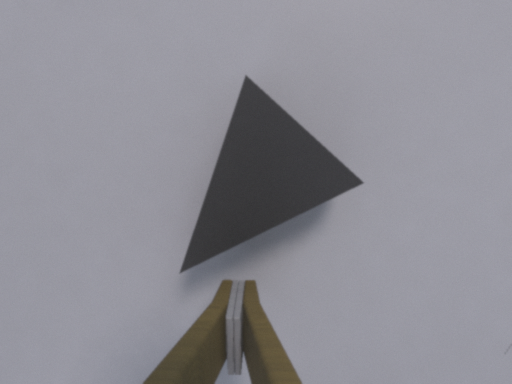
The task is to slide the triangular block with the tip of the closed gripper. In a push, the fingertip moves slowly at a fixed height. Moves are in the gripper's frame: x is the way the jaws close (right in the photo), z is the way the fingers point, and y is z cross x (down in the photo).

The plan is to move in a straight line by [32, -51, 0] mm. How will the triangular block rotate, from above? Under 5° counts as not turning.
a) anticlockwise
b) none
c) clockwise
a

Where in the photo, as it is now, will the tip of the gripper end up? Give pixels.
[319, 185]

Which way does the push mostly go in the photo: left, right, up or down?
up

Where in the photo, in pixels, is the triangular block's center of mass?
[261, 175]

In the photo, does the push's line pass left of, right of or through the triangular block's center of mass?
Right of it

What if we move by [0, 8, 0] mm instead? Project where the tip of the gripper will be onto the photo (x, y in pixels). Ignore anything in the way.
[239, 320]

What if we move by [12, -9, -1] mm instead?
[267, 287]
